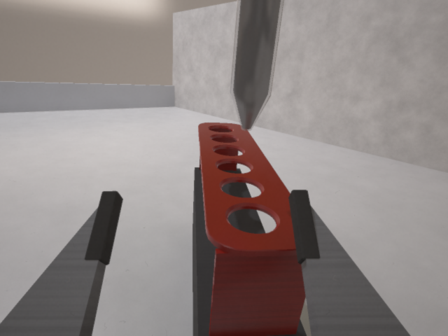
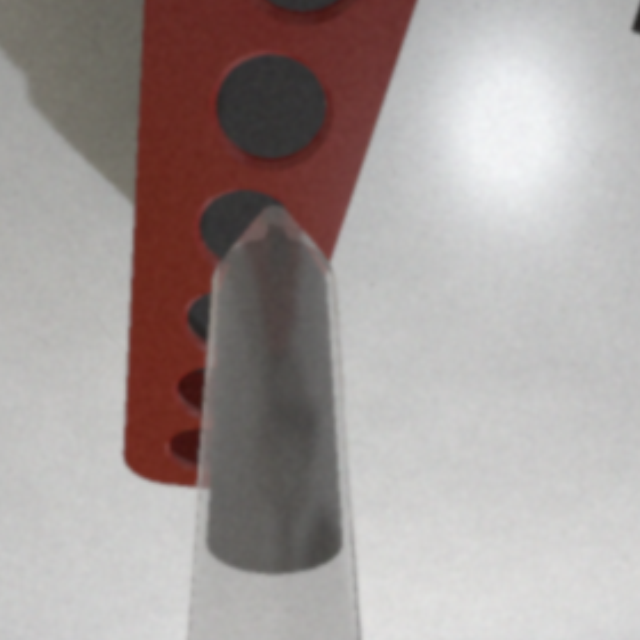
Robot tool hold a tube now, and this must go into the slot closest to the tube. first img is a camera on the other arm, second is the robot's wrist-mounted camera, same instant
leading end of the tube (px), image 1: x=246, y=129
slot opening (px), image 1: x=241, y=186
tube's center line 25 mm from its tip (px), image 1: x=251, y=81
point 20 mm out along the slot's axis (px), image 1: x=245, y=154
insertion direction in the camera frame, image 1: [-0.07, 0.92, 0.40]
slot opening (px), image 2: x=271, y=114
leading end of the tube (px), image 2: x=274, y=218
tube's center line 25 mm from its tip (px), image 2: x=274, y=313
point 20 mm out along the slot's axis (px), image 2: x=270, y=170
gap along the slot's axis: 34.3 mm
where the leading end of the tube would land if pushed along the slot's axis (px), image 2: x=274, y=116
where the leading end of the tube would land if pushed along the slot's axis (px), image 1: x=240, y=186
